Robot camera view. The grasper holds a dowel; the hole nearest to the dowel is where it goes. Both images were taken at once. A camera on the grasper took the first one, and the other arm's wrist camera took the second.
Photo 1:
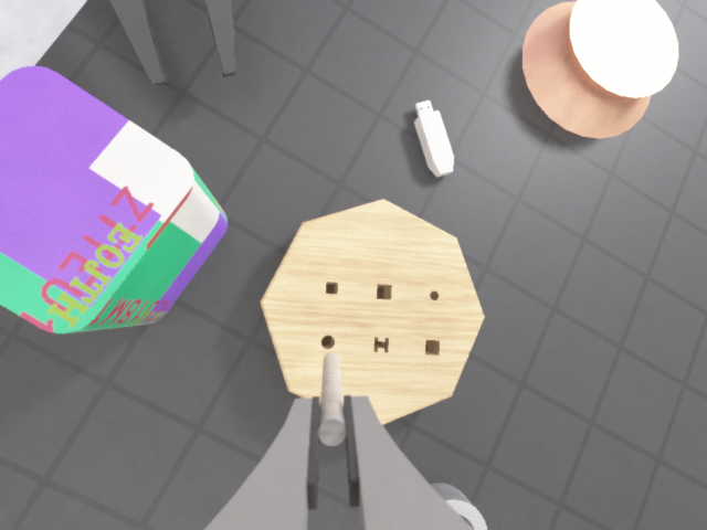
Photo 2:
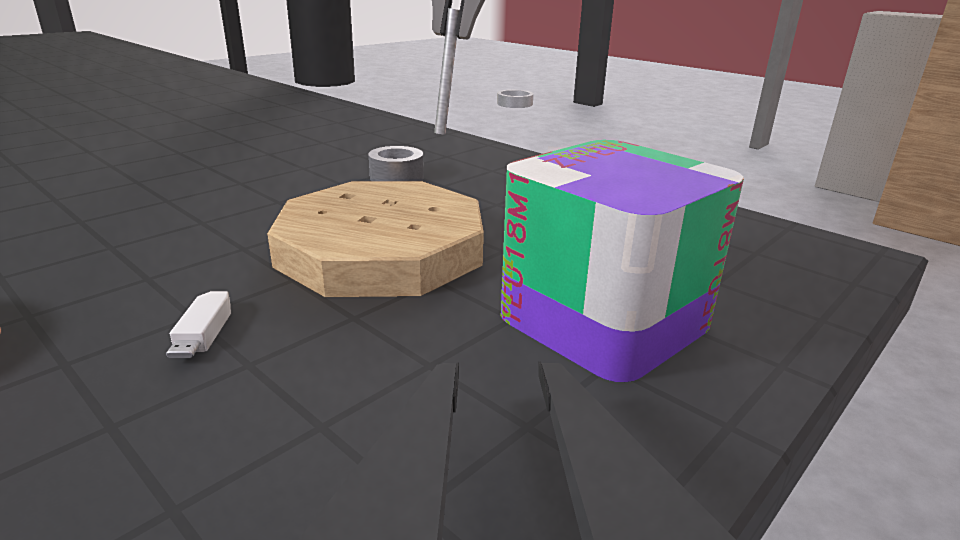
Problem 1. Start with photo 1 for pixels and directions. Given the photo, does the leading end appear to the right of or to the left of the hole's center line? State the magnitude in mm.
2.1 mm left
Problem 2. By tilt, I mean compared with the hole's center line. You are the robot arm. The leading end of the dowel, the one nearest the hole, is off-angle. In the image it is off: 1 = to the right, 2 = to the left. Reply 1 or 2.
1
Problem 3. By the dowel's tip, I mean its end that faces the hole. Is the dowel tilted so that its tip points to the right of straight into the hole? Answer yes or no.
yes
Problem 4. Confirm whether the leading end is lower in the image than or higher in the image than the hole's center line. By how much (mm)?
2.3 mm lower
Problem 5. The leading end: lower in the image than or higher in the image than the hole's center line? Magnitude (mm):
2.3 mm lower
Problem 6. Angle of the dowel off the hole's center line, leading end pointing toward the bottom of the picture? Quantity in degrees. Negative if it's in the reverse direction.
-7
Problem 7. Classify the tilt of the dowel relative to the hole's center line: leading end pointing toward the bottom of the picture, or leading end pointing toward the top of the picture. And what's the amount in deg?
7 degrees up
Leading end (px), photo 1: (331,360)
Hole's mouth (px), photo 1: (328,342)
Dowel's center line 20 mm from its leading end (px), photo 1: (331,380)
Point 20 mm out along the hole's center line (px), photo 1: (333,347)
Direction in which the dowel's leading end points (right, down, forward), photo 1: [-0.07, -0.01, 1.00]
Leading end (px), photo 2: (439,133)
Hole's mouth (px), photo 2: (434,209)
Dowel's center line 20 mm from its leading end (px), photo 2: (445,84)
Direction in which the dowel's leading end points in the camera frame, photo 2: [-0.14, 0.92, 0.37]
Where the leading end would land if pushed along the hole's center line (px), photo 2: (440,207)
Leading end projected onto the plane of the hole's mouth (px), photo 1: (322,348)
